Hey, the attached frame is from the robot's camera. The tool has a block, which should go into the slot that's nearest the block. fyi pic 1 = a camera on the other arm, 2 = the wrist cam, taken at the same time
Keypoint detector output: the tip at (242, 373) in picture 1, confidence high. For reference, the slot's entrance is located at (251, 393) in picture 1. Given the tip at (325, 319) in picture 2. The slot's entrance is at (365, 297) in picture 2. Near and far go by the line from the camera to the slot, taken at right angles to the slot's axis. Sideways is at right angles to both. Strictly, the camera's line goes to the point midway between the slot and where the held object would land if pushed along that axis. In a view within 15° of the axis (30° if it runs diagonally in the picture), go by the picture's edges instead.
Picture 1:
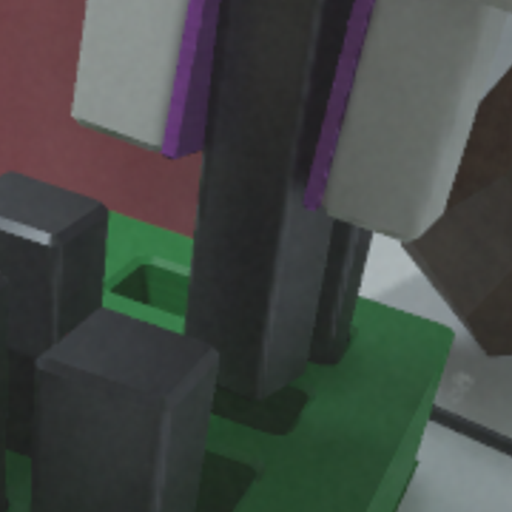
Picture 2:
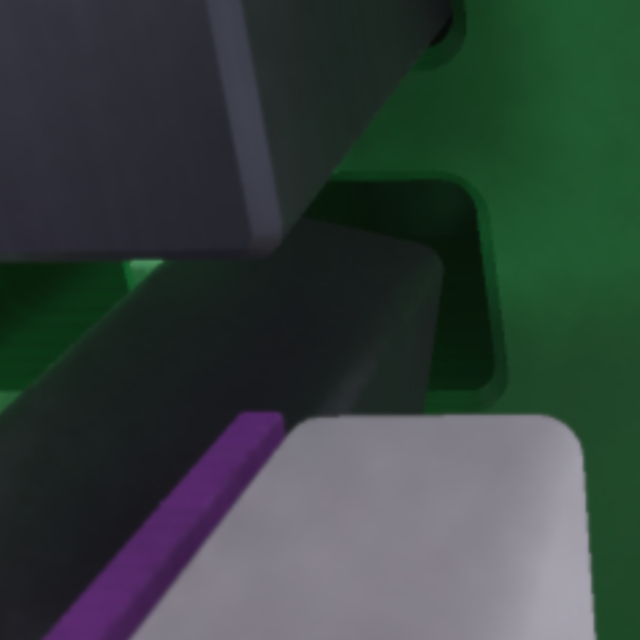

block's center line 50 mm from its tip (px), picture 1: (294, 24)
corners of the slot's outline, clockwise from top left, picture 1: (222, 356), (314, 388), (282, 434), (183, 399)
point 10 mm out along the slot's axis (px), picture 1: (261, 337)
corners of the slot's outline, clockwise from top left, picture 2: (227, 189), (469, 185), (495, 399), (269, 399)
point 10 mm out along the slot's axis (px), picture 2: (320, 372)
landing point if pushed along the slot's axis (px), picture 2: (338, 298)
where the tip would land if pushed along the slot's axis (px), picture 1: (239, 390)
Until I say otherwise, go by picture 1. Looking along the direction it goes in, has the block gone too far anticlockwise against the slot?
No
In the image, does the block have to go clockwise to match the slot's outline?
No.
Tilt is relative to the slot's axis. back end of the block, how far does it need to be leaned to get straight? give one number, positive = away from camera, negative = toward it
-2.6°
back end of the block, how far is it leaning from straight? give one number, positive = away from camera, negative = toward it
+2.6°
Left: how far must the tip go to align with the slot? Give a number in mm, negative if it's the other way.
-2
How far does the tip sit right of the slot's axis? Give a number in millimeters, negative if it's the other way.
-2
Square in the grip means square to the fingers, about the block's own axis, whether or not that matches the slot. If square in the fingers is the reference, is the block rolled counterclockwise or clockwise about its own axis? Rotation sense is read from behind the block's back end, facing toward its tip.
clockwise
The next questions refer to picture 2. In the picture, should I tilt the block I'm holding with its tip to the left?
Yes
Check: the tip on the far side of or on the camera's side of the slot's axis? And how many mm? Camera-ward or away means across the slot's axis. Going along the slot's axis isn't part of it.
far side, 1 mm
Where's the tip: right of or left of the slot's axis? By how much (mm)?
left, 2 mm
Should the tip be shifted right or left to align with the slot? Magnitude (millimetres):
right, 2 mm
